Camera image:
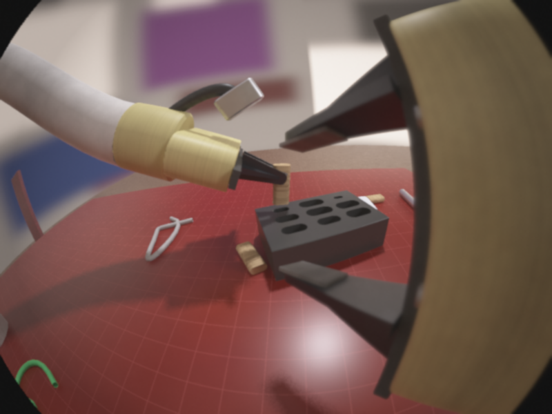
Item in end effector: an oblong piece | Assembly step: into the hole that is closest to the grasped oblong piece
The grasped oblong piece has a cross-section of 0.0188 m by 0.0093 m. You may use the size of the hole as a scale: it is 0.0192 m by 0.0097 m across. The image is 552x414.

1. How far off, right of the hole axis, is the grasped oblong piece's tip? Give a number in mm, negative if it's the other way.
0
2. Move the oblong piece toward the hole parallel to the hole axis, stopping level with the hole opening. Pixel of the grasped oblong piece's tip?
(281, 209)
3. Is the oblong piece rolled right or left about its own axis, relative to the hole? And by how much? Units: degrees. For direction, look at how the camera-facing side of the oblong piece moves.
Can't tell exactly from this view: somewhere between 25 degrees left and 4 degrees right. I'd look again from closer, or from another side.
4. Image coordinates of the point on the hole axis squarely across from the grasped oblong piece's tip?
(280, 203)
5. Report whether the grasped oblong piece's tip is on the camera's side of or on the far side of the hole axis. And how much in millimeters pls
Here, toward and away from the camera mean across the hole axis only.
Can't tell exactly from this view: probably between 7 mm to the camera's side and 4 mm to the far side. A closer look or another angle would help.
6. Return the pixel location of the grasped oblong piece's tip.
(280, 203)
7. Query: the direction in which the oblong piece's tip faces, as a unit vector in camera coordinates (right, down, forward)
[-0.02, 0.90, 0.43]
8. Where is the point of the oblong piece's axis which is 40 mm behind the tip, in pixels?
(281, 169)
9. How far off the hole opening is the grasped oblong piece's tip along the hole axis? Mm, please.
8 mm
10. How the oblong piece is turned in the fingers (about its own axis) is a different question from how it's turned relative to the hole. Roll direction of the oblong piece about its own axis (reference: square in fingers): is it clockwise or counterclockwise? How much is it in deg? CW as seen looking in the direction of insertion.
Unclear from this view: somewhere between 4 degrees clockwise and 25 degrees counterclockwise. A closer look or another angle would help.
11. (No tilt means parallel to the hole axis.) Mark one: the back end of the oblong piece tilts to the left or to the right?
right
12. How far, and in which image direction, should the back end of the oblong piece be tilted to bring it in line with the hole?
7° to the left
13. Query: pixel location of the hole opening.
(281, 209)
